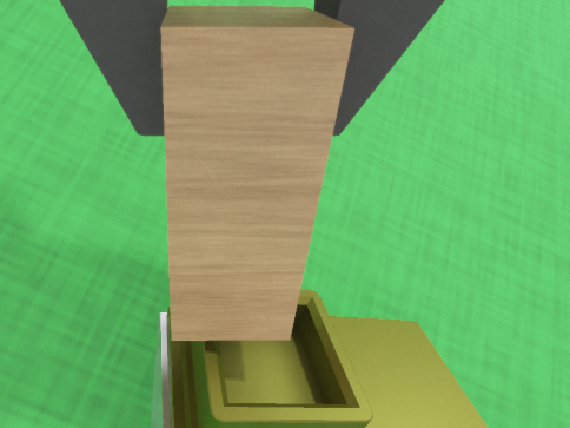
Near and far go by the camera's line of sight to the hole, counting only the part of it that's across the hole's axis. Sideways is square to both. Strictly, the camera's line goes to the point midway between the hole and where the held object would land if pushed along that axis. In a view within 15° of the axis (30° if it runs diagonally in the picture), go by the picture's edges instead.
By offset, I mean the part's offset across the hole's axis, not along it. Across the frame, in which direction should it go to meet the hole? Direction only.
right
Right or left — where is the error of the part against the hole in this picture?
Left
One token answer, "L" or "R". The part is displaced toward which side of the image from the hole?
L
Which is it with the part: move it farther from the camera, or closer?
Move it closer to the camera, 3 mm.
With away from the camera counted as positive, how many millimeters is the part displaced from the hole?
3 mm
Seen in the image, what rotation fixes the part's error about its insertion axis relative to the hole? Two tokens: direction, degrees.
anticlockwise 4.4
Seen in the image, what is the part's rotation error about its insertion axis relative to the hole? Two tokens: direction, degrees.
clockwise 4.4
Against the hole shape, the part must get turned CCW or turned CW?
CCW
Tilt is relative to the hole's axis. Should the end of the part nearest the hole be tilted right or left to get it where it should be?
left
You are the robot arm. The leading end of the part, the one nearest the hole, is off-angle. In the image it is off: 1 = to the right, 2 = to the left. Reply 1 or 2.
1
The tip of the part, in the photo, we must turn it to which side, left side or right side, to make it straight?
left
